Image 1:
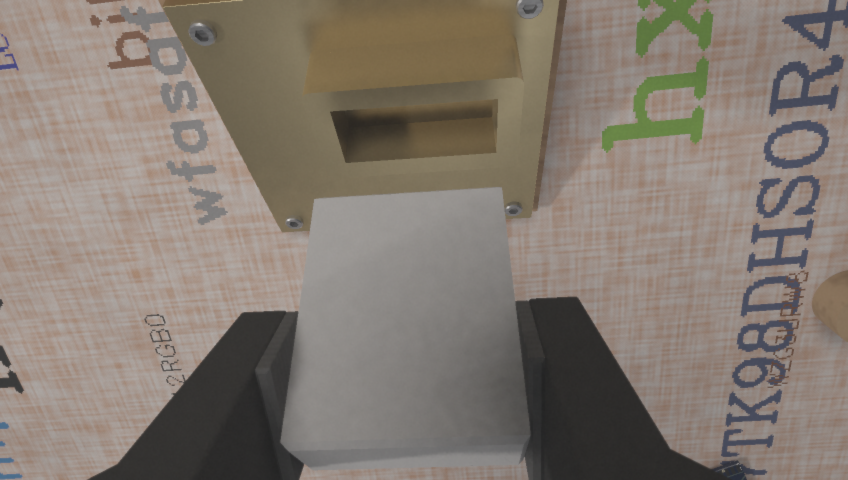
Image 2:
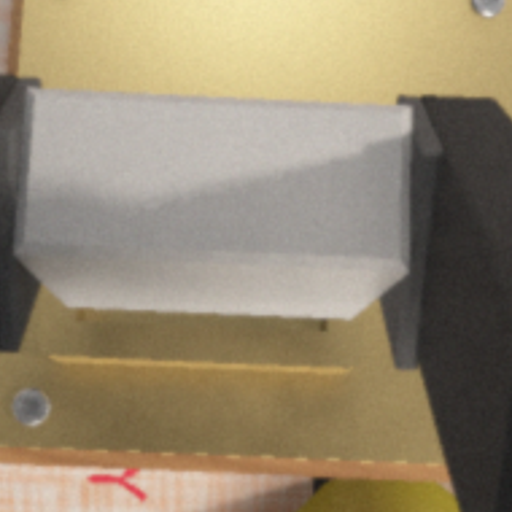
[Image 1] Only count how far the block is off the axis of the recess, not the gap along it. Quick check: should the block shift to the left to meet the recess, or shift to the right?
It should shift to the right.
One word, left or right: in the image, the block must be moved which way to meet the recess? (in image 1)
right
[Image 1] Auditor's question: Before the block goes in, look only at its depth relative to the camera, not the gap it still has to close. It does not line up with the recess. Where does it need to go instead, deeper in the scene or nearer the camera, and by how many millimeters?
Deeper in the scene, 1 mm
